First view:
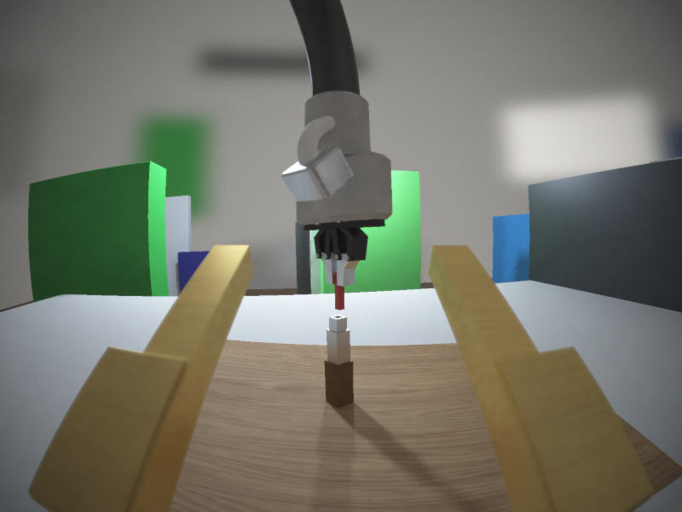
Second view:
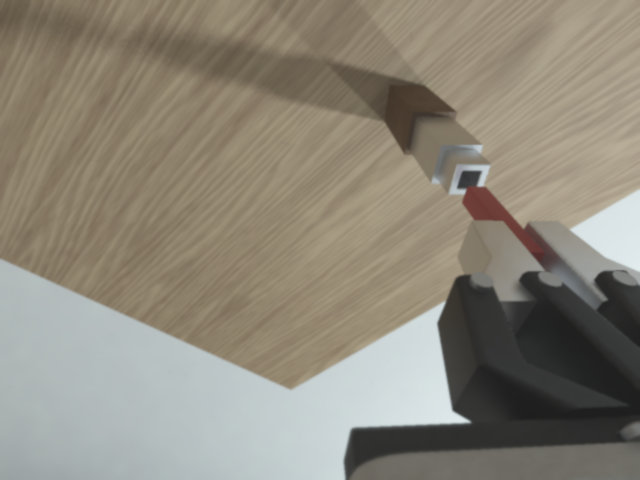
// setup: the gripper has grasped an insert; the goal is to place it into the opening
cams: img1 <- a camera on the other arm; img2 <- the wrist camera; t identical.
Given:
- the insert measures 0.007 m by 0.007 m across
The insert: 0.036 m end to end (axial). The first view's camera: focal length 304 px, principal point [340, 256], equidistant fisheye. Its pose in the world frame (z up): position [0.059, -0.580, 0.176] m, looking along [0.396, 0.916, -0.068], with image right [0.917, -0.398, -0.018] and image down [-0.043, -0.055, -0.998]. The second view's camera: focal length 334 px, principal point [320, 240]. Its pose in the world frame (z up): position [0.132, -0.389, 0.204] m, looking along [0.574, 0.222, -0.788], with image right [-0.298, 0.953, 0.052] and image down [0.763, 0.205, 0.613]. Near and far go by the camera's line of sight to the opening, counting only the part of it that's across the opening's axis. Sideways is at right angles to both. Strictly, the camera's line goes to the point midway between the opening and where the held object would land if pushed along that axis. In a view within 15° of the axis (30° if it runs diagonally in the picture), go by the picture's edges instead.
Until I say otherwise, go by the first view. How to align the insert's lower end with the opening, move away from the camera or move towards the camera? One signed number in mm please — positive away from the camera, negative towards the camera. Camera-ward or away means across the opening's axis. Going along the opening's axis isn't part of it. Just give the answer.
-0.3
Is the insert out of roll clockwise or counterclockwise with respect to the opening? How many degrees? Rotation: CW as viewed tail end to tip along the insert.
Clockwise, 1°
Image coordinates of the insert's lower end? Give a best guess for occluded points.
[339, 309]
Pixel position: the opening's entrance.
[337, 316]
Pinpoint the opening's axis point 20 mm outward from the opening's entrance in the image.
[337, 297]
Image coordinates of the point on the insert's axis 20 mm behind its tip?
[339, 288]
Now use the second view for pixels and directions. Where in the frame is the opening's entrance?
[469, 180]
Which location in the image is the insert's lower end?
[473, 195]
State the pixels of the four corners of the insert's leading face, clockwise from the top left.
[467, 186], [487, 186], [480, 203], [461, 203]
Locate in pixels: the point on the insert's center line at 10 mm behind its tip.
[486, 210]
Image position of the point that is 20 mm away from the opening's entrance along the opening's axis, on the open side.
[494, 209]
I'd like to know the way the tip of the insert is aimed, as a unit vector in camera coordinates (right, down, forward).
[-0.04, -0.61, 0.79]
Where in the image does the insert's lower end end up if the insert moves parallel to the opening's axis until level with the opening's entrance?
[465, 184]
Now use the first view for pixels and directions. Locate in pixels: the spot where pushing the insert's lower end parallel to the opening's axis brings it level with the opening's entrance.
[339, 316]
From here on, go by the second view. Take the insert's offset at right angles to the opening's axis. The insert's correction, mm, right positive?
2.0 mm
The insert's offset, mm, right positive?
-2.0 mm
